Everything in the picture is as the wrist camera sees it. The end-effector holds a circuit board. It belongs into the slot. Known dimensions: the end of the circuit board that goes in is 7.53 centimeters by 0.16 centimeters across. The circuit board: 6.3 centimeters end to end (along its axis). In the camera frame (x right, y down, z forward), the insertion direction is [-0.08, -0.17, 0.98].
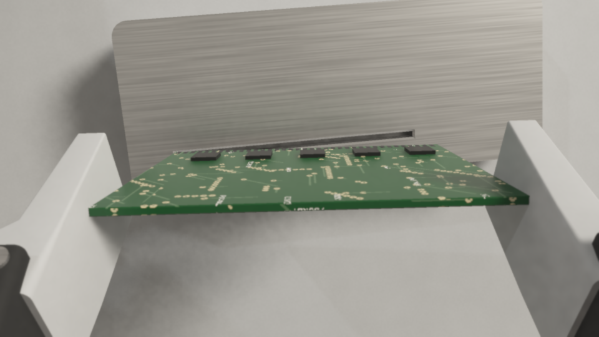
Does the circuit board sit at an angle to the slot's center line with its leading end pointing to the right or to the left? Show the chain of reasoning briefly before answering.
Leading end at (306, 150)
50 mm back along its center line: (307, 189)
If it were straight, that would be at (330, 185)
The difference has a component of 22.9 px to the left
At about 5.09 px/mm, that's 22.9 / 5.09 = 4.5 mm
Its rear end leans asin(4.5 / 50) = 5° that way, so its leading end points to the right
=> Right
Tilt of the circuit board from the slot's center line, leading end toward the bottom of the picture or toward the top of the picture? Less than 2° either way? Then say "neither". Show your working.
Leading end at (306, 150)
50 mm back along its center line: (307, 189)
If it were straight, that would be at (330, 185)
The difference has a component of 3.6 px toward the bottom of the picture
At about 5.02 px/mm, that's 3.6 / 5.02 = 0.7 mm
Its rear end leans asin(0.7 / 50) = 1° that way, so its leading end points toward the top of the picture
=> neither
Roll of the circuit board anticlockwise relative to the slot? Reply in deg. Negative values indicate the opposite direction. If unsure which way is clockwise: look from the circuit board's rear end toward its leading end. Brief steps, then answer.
Across its leading end, its midline runs from (181, 154) to (431, 147)
Matched to the slot, that would run from (182, 160) to (431, 140)
So it's rolled about 3° clockwise
=> -3
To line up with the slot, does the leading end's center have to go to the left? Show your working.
Leading end at (306, 150), slot at (296, 144)
Gap along the axis ≈ 14.7 mm
Pushed straight in, it lands at (301, 144)
Its miss has a component of 5.7 px to the right
Scale that way ≈ 3.15 px/mm
Offset = 5.7 / 3.15 = 1.8 mm
=> Yes
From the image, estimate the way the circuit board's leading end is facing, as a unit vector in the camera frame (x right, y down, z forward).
[0.01, -0.18, 0.98]
